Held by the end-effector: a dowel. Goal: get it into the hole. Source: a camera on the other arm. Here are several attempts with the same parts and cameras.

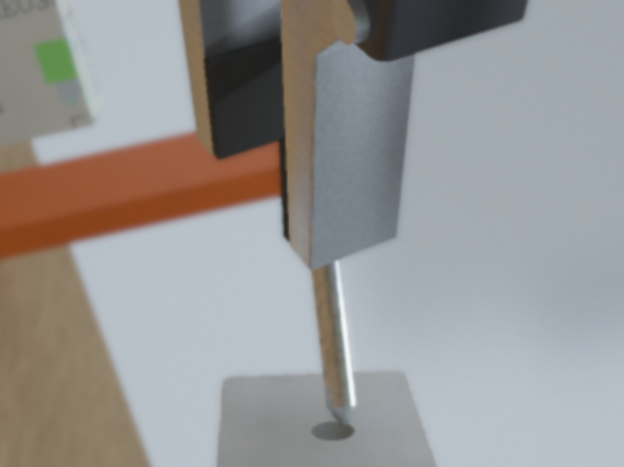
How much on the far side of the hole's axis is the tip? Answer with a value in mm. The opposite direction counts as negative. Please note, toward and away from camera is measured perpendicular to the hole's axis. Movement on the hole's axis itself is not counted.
1.0

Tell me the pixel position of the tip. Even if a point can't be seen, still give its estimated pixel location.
(344, 425)

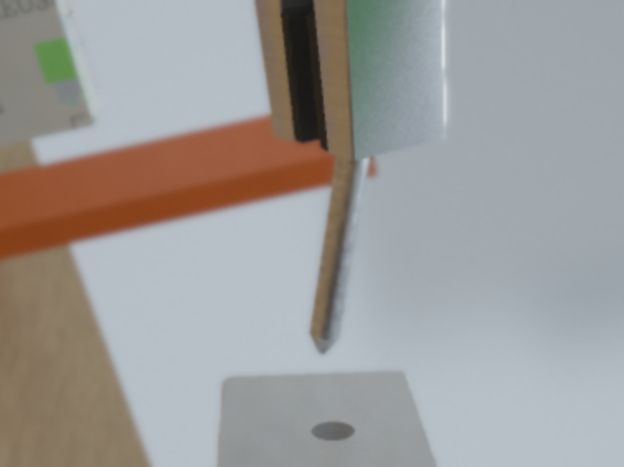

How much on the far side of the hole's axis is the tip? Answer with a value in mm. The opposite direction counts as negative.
3.2

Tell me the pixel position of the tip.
(321, 353)

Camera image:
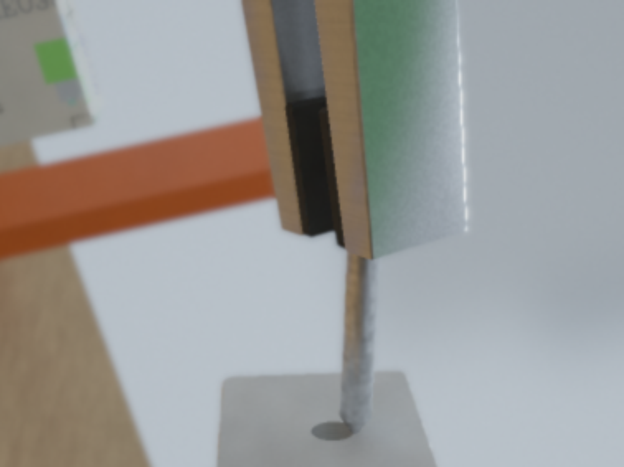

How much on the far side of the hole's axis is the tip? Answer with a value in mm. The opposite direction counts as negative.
-0.7

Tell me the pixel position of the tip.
(354, 431)

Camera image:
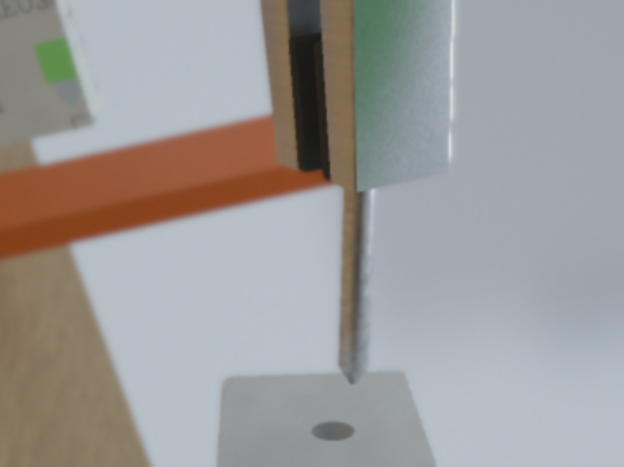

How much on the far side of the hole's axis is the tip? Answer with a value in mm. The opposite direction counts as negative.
1.5

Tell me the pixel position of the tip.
(353, 382)

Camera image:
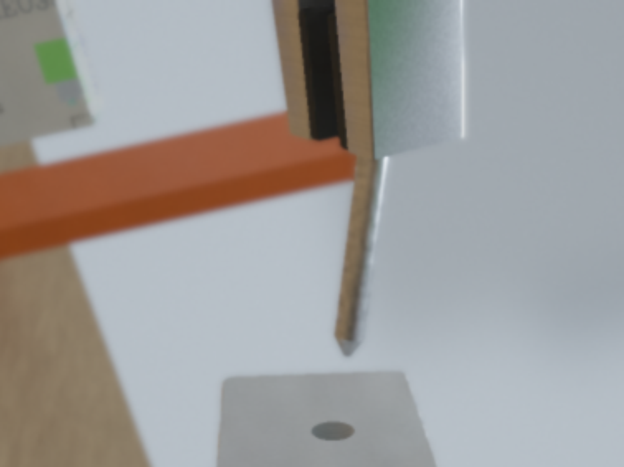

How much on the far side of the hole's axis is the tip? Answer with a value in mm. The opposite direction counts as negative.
2.0

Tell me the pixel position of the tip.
(346, 356)

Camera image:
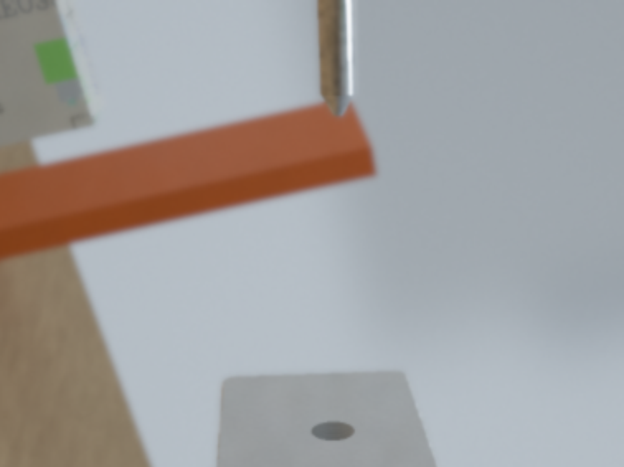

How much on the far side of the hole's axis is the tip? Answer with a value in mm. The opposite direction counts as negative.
1.5

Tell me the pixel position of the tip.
(338, 115)
